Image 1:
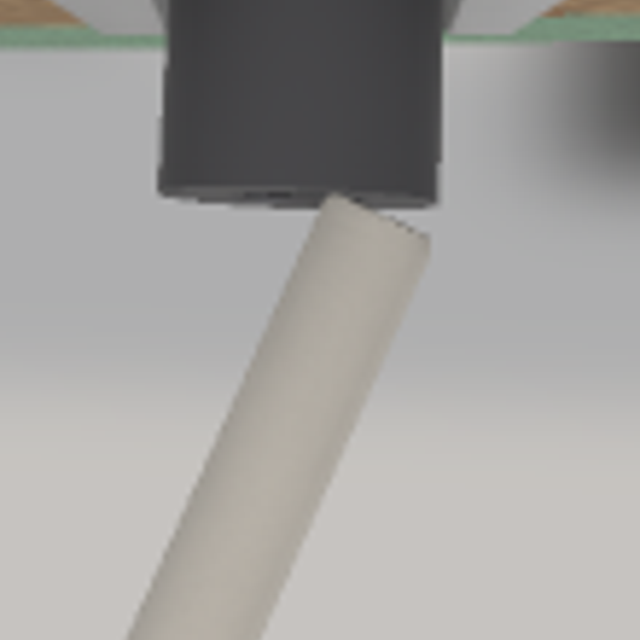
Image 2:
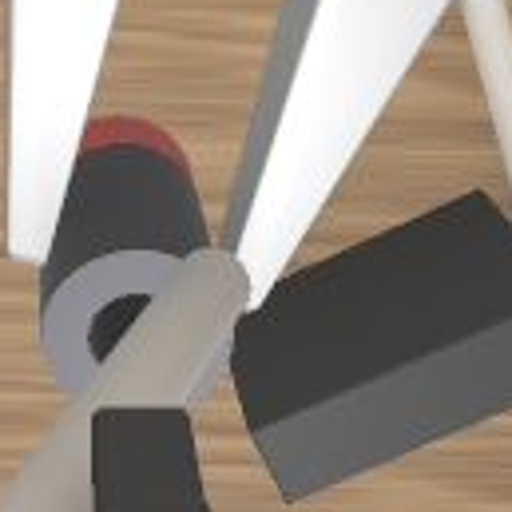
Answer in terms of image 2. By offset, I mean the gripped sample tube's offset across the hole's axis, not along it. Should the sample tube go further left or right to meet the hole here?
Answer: left

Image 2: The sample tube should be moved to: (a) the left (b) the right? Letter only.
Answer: a

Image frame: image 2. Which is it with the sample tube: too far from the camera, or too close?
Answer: Too close to the camera, 6.1 mm.

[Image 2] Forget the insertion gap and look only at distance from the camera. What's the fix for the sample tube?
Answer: Move it away from the camera.

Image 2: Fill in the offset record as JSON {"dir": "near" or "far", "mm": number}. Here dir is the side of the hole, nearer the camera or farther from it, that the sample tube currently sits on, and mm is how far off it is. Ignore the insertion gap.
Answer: {"dir": "near", "mm": 6.1}

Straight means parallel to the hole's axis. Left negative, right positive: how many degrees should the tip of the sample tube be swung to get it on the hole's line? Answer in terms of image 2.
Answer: -23°

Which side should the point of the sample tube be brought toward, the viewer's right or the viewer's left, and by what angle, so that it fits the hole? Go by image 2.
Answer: The viewer's left, 23°
